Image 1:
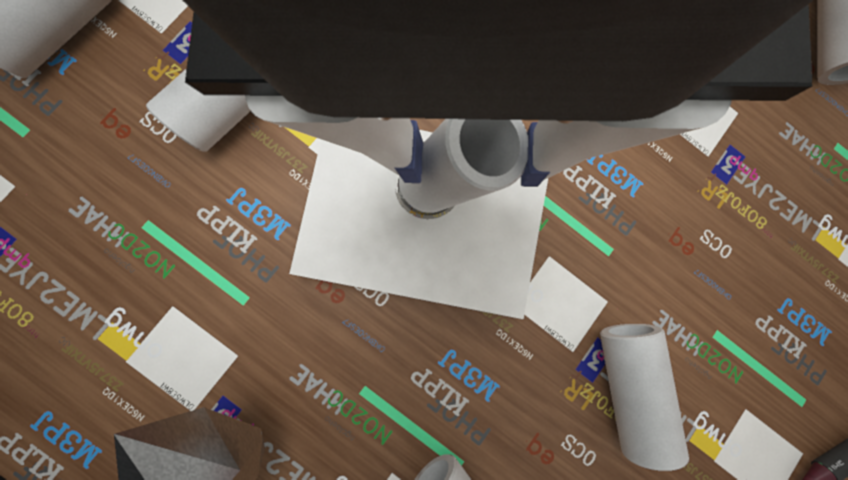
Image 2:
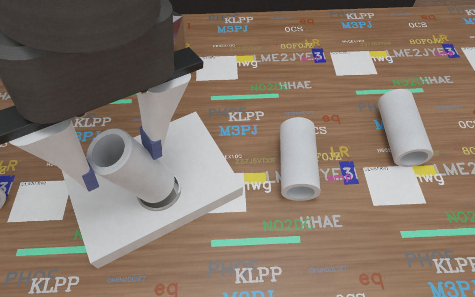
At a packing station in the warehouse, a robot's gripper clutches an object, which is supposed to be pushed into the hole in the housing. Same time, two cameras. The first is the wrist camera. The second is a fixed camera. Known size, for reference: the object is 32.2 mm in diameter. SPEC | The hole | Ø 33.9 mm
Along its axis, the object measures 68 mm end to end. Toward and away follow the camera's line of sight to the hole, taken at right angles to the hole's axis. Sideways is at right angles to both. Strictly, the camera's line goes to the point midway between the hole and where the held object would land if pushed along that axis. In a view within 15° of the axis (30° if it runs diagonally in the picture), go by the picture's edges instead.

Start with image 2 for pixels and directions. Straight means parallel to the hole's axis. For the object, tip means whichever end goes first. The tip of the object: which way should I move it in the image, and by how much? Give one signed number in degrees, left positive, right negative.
16°
